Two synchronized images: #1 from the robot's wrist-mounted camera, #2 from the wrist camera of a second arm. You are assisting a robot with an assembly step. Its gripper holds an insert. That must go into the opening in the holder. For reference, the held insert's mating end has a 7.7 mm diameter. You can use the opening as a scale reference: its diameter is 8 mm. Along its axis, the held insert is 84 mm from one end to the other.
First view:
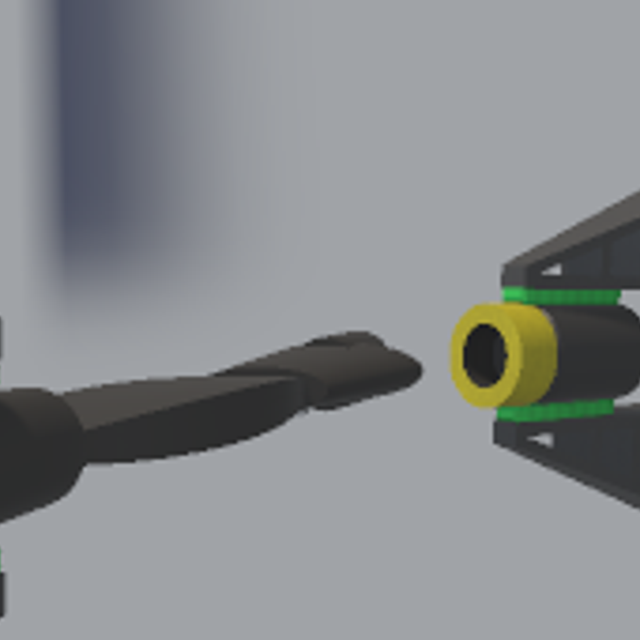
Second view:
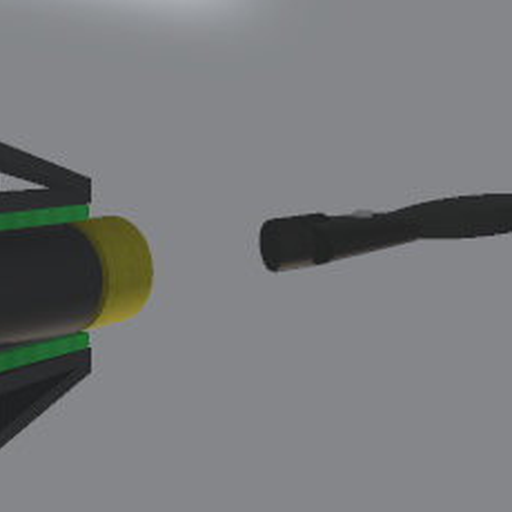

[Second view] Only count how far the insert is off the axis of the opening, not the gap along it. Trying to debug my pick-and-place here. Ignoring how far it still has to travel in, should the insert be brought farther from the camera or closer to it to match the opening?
Farther
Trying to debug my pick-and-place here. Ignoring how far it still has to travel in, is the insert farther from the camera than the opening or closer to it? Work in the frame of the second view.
Closer
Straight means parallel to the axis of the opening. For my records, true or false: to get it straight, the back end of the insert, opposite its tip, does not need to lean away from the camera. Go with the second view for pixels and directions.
False
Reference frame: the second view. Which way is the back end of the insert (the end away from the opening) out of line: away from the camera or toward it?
Toward it
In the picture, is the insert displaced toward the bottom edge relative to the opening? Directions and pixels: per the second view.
Yes
